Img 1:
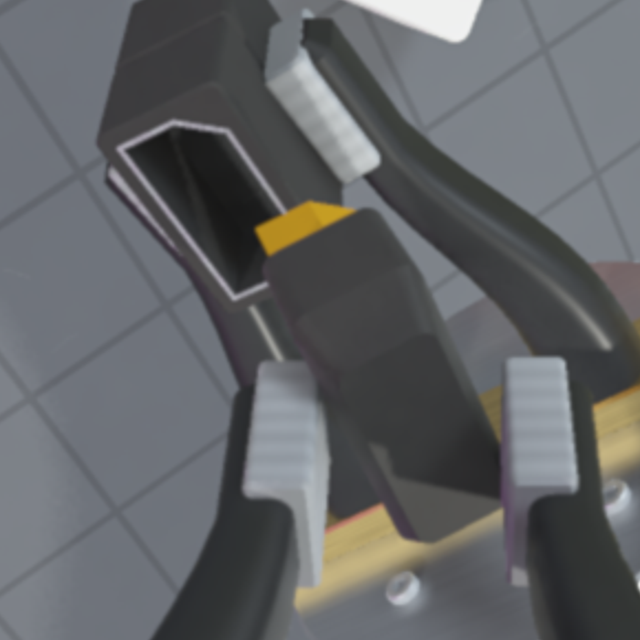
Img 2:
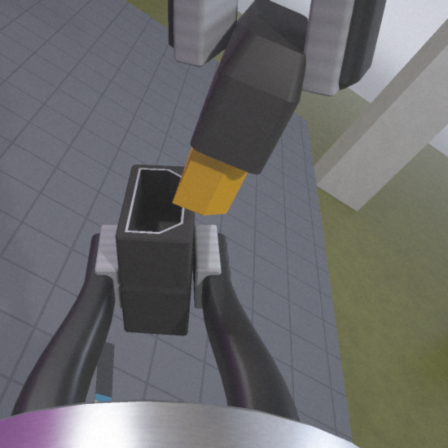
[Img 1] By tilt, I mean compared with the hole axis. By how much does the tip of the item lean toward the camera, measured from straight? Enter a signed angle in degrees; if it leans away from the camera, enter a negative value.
-13.1°
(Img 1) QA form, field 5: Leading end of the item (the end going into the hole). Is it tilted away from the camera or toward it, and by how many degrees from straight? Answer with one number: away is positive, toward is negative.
13.1°
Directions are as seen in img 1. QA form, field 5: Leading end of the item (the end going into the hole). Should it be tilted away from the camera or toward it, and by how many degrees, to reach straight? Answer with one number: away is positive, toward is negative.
-13.1°
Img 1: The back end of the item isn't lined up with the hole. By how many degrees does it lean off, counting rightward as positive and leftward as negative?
+13.8°
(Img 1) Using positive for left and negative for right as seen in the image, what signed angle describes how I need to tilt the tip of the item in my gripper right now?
-13.8°
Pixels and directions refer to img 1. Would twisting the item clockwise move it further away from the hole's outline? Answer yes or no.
Yes
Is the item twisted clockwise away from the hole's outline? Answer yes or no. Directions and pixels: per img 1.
Yes
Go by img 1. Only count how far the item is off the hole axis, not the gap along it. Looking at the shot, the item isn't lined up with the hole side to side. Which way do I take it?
Left
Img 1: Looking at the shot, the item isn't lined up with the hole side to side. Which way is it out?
Right
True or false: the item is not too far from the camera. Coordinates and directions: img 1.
False
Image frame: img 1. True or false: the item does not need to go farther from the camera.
True
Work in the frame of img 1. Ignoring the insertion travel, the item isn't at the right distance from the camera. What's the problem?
It's too far from the camera.
